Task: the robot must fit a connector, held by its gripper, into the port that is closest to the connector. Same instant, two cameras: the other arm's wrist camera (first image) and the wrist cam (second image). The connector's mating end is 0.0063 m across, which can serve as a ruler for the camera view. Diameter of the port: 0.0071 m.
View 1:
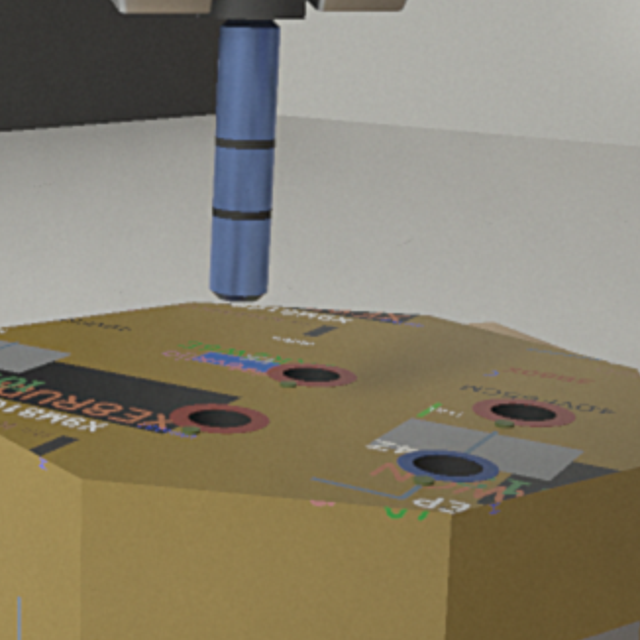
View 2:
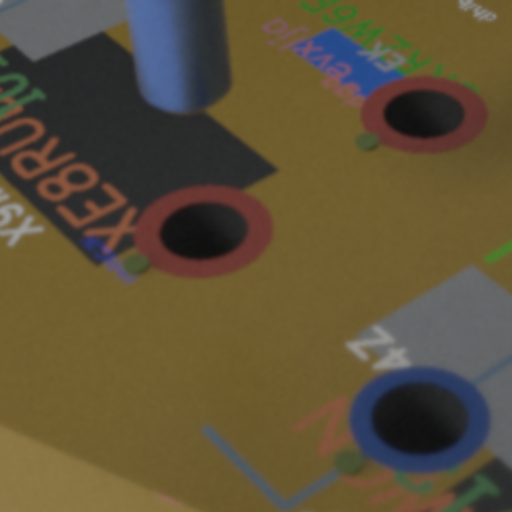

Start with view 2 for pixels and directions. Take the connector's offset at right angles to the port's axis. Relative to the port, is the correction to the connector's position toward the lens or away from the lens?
Away from the lens

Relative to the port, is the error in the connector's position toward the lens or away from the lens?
Toward the lens

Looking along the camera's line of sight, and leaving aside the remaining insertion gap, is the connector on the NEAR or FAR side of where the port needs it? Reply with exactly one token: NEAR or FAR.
NEAR
